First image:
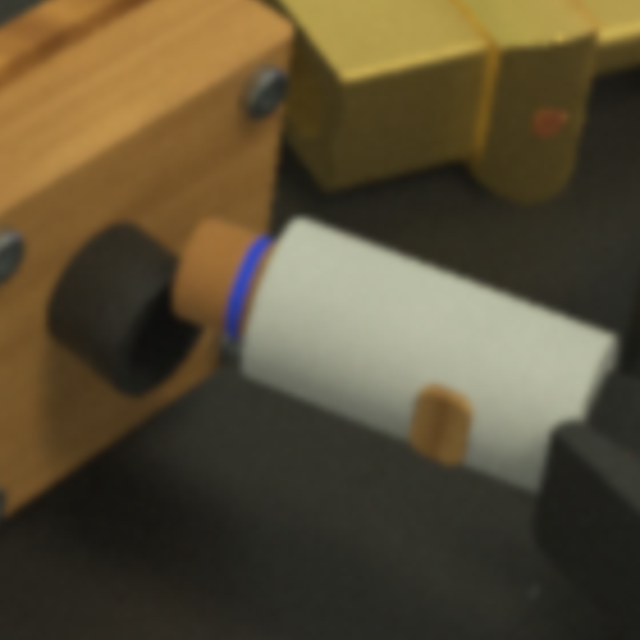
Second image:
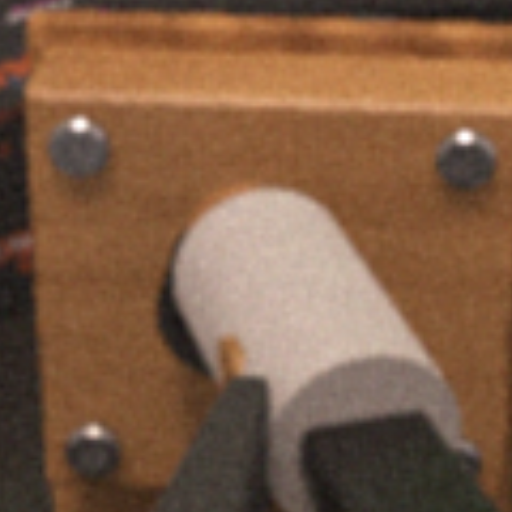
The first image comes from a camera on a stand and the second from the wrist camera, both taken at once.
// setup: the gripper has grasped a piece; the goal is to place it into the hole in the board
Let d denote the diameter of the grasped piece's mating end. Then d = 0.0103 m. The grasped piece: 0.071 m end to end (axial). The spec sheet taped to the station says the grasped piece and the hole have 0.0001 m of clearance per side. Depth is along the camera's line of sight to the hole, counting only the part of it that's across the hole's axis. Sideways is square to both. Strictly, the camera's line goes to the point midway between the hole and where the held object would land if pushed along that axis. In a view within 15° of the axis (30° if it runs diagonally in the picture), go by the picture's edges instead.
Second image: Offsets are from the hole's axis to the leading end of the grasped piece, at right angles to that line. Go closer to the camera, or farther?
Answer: Farther.
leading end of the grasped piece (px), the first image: (192,265)
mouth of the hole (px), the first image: (164,335)
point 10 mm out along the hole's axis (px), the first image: (236,391)
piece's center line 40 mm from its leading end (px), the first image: (582,417)
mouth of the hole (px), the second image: (229,315)
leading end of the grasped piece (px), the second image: (236,230)
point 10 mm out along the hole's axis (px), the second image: (219,365)
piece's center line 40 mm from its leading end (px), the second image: (362,441)
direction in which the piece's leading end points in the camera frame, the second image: [-0.34, -0.42, 0.84]
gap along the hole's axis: 1.8 mm
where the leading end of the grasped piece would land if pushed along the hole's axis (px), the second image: (238,221)
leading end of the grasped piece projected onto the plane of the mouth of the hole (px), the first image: (179,255)

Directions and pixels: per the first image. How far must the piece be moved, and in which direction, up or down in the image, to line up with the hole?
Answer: 7.4 mm down
